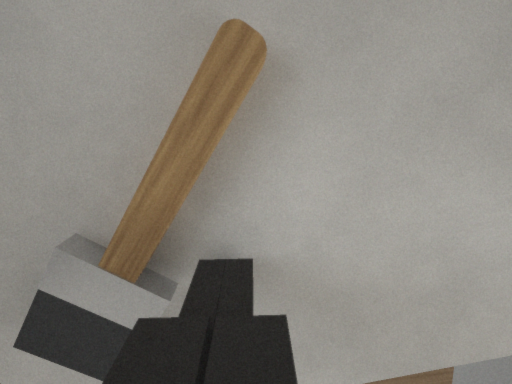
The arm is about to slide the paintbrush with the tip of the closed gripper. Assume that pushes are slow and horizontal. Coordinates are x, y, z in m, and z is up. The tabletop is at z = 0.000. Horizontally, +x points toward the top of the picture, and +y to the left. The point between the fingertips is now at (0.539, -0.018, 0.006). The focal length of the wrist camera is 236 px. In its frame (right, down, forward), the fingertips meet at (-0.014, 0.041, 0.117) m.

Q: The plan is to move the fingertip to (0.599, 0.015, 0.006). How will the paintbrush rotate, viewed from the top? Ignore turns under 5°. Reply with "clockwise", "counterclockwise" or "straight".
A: counterclockwise
